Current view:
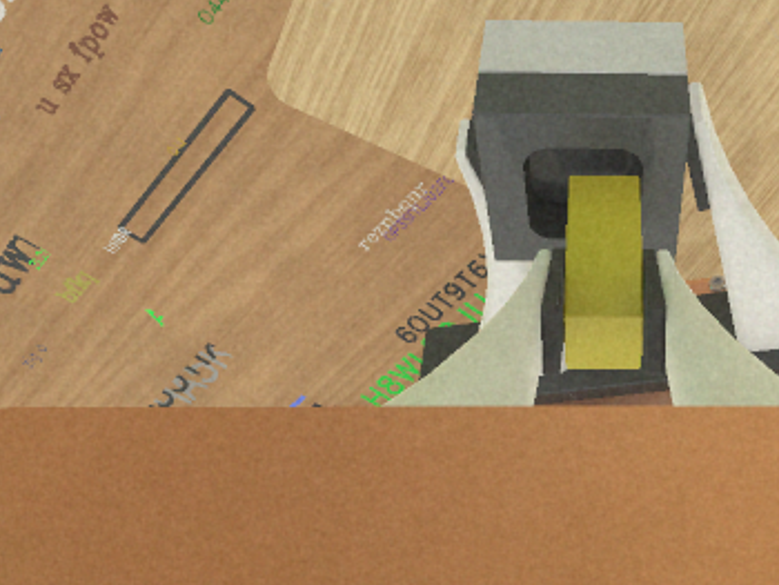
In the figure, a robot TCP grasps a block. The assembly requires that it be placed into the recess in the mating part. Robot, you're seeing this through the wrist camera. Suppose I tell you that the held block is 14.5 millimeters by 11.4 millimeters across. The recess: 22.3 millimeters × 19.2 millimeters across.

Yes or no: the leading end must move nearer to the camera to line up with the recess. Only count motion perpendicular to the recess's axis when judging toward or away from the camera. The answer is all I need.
yes

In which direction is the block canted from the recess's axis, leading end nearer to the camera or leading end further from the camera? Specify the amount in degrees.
0°

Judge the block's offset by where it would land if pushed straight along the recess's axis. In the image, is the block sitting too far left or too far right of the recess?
Right

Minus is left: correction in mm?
-3 mm

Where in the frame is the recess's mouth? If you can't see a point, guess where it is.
(583, 196)

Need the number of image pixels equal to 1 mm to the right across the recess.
6.0

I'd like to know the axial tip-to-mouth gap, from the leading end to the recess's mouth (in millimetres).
0 mm

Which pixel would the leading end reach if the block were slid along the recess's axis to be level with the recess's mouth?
(604, 203)

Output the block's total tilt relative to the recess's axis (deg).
0°
